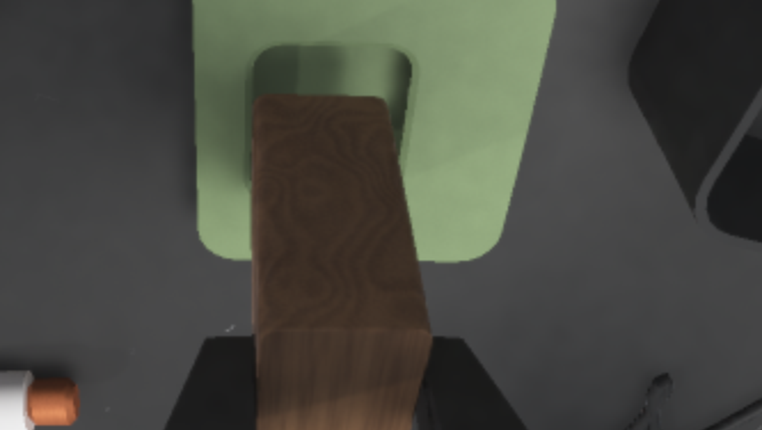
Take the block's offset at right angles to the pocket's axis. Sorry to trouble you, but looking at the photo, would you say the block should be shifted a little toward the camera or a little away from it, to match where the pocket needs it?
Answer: toward
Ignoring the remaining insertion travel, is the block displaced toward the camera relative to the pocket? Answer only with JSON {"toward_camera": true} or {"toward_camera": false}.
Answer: {"toward_camera": false}
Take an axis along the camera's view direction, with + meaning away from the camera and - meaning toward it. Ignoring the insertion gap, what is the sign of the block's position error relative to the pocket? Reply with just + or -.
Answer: +
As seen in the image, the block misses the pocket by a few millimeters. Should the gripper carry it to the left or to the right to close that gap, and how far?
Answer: To the right, 3.5 mm
